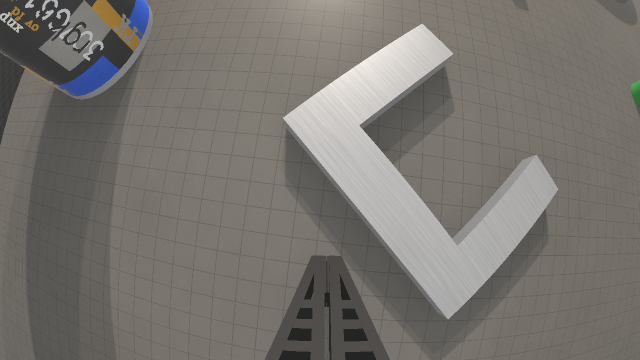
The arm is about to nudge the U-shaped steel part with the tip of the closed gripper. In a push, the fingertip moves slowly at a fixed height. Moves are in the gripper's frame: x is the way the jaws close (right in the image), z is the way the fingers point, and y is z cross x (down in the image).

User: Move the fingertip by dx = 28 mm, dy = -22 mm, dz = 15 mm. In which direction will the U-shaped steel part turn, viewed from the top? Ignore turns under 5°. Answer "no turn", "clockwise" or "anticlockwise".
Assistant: no turn
